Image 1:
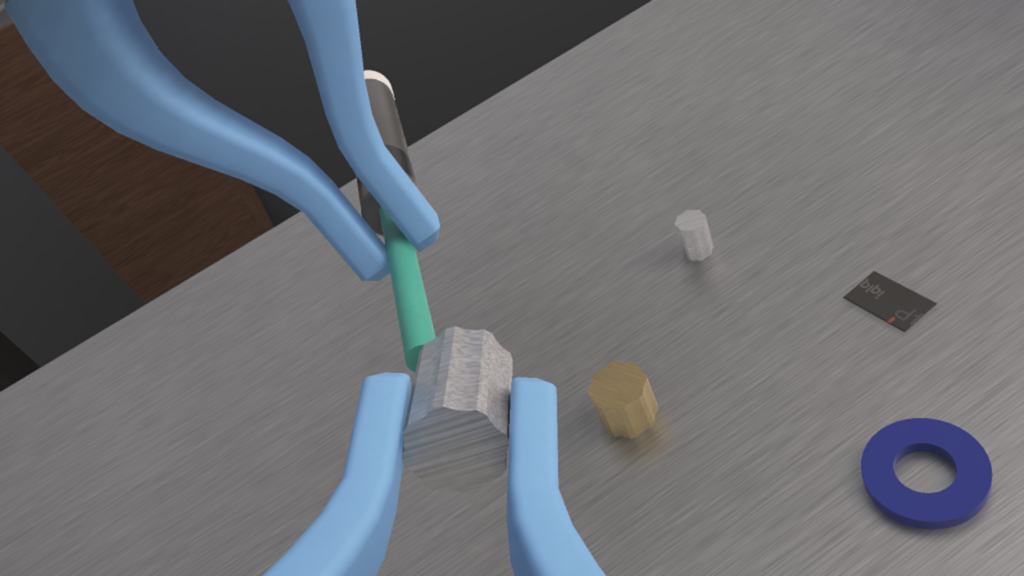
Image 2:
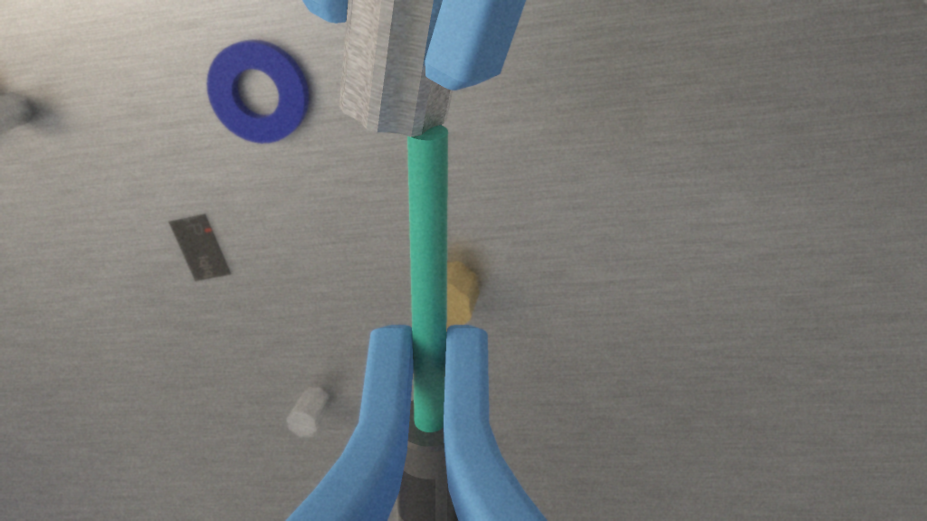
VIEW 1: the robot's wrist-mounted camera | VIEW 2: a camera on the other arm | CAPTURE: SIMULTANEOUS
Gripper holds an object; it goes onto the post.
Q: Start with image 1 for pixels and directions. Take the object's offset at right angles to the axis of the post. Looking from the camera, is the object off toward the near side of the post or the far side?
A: Far side
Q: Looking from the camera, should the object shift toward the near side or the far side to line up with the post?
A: Near side
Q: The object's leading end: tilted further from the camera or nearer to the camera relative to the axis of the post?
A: further
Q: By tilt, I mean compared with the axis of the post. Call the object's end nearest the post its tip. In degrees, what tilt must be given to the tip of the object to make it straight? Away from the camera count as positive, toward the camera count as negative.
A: -5°
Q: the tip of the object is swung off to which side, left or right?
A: right
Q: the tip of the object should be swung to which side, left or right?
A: left
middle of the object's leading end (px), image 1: (465, 366)
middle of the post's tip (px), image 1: (422, 359)
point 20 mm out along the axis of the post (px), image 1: (440, 448)
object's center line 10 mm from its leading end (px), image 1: (460, 406)
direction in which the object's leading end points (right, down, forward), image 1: [0.01, -0.47, 0.88]
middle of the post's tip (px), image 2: (427, 131)
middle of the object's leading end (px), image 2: (393, 105)
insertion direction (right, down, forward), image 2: [-0.03, 0.83, 0.56]
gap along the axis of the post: 1.6 mm
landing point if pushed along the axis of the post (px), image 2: (393, 116)
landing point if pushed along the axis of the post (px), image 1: (463, 359)
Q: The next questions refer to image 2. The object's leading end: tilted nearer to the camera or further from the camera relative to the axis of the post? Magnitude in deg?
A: further, 10 deg
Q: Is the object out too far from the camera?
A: Yes
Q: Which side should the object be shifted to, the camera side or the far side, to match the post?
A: The camera side, 4.5 mm.
